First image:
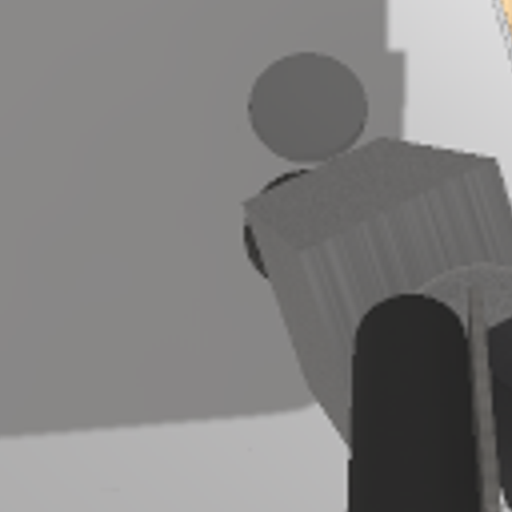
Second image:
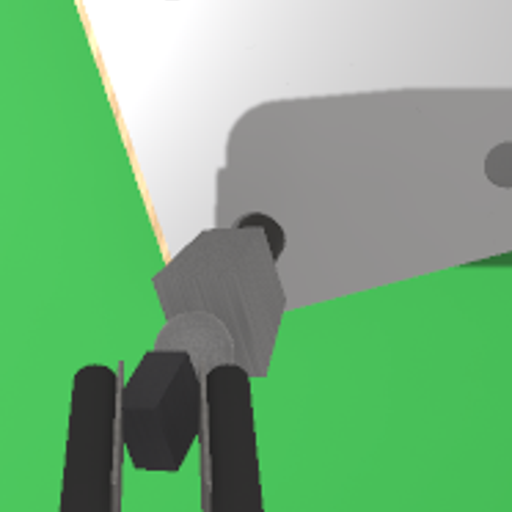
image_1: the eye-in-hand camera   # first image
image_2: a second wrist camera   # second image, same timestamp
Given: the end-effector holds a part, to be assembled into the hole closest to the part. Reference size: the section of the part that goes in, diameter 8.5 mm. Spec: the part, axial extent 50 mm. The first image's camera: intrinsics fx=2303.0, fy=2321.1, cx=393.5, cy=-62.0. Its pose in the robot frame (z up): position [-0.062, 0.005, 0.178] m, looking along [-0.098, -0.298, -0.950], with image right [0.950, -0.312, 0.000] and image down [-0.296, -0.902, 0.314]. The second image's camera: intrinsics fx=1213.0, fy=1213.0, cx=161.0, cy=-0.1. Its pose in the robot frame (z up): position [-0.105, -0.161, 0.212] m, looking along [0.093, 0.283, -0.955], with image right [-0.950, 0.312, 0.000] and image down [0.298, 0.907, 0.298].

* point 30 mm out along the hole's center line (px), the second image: (269, 327)
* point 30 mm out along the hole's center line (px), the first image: (291, 292)
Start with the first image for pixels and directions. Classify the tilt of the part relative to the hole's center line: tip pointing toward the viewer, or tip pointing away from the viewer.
away
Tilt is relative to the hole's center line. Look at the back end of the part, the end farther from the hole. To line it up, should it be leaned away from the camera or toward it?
Away
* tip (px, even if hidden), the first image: (298, 226)
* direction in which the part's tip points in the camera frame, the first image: [-0.39, -0.15, 0.91]
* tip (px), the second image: (262, 234)
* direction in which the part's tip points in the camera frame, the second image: [0.39, -0.41, 0.83]
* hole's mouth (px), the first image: (308, 108)
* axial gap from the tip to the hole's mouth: 9.5 mm
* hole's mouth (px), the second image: (254, 234)
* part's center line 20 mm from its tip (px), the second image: (221, 306)
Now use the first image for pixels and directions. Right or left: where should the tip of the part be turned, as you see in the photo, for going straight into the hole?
right
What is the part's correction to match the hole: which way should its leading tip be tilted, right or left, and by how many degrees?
Right, 22 degrees
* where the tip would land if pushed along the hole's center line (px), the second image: (258, 208)
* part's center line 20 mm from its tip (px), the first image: (408, 309)
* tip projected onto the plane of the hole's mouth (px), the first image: (303, 172)
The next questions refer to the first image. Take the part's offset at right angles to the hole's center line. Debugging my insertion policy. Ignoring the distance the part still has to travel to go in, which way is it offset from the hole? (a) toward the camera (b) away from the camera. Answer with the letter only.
b
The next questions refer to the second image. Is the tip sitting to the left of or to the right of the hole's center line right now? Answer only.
right
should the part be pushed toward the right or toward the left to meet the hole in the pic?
toward the left
